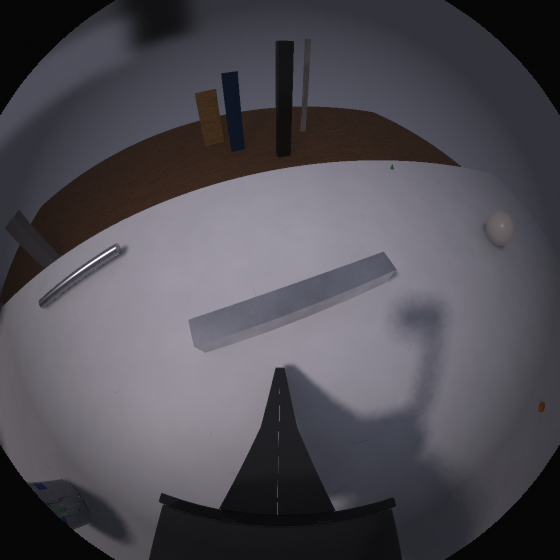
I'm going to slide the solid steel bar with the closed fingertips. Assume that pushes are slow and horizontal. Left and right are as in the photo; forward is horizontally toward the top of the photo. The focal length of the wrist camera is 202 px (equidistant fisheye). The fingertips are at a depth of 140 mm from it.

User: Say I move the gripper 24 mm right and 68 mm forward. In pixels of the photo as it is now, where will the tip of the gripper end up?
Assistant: [307, 292]

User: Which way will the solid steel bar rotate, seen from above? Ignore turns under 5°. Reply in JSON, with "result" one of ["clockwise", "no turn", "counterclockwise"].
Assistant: {"result": "no turn"}
